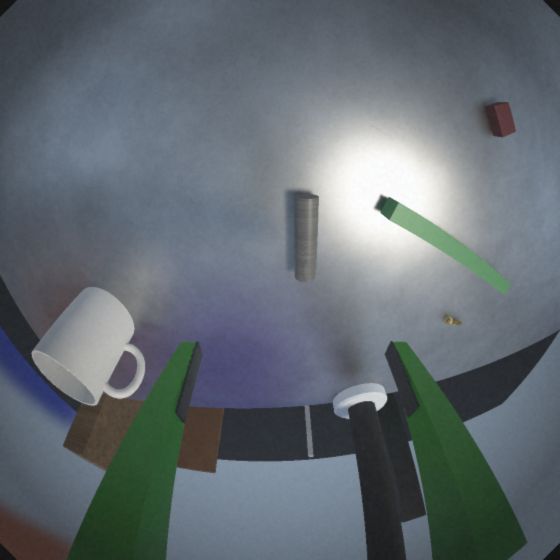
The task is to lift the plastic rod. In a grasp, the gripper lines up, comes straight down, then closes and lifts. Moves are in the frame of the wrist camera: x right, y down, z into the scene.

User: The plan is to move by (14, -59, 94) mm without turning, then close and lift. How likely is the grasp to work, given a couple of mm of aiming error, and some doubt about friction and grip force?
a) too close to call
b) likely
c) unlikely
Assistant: b

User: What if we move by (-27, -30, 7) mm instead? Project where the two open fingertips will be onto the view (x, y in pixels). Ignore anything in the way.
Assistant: (156, 284) and (334, 287)

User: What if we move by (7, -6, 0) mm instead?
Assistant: (214, 337) and (400, 335)

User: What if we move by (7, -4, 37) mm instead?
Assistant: (229, 325) and (372, 325)

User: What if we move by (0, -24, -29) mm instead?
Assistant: (172, 305) and (421, 306)

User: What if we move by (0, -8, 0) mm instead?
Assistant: (200, 331) and (388, 331)

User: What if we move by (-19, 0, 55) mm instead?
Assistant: (200, 325) and (329, 328)

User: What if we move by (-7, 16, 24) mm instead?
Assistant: (204, 362) and (357, 363)
